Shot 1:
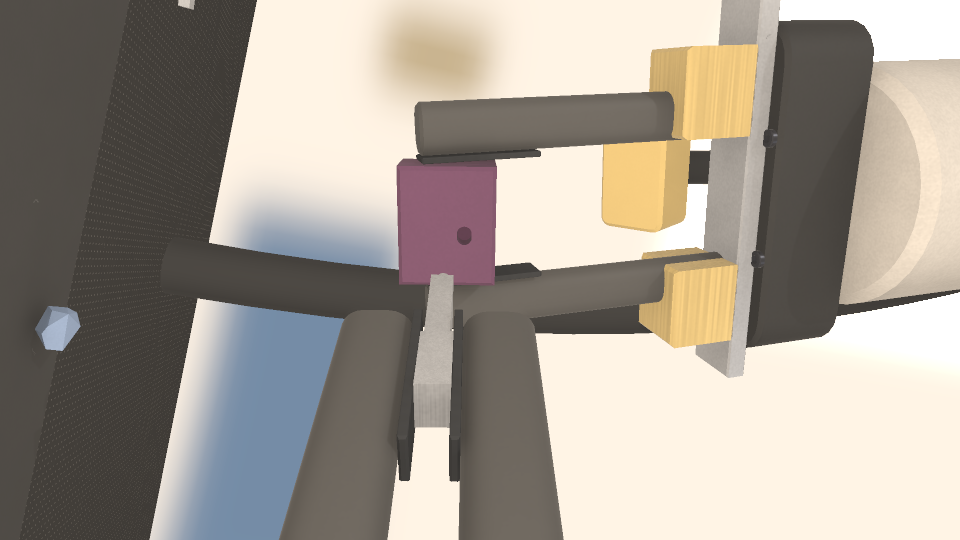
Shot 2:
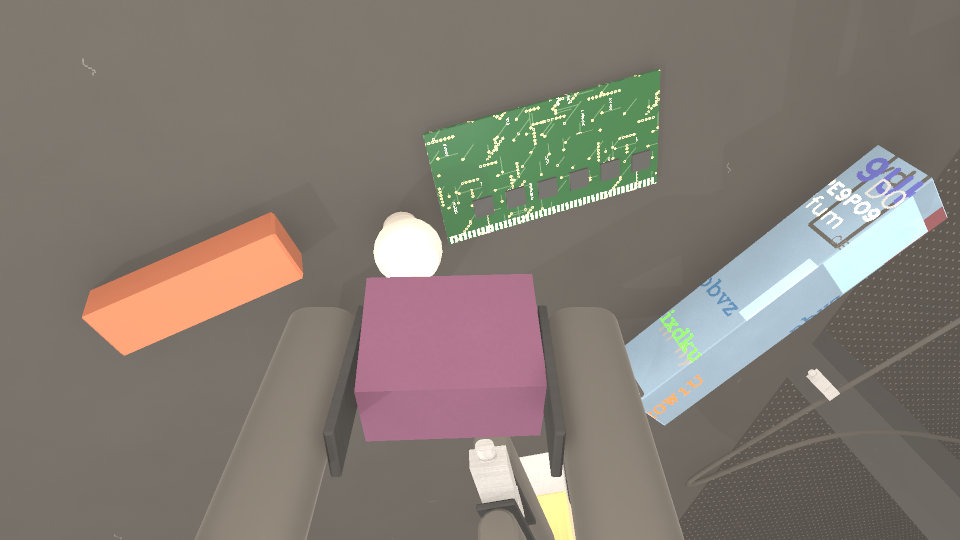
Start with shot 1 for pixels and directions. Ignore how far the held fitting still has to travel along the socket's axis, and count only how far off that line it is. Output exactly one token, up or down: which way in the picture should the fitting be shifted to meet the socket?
up

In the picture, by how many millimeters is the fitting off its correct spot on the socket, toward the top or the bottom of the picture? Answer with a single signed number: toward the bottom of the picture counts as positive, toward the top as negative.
+4 mm

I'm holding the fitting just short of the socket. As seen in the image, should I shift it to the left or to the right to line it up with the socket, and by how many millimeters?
To the right, 4 mm

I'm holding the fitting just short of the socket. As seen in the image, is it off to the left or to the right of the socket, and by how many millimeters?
To the left, 4 mm

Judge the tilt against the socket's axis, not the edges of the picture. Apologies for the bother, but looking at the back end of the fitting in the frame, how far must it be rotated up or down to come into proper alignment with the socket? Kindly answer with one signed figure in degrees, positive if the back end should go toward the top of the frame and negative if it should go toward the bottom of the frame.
+10°

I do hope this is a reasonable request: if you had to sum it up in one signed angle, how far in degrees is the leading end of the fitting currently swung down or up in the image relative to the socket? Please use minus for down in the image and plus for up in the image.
+10°

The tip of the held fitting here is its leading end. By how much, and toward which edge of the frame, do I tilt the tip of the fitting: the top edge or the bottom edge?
10° toward the bottom edge
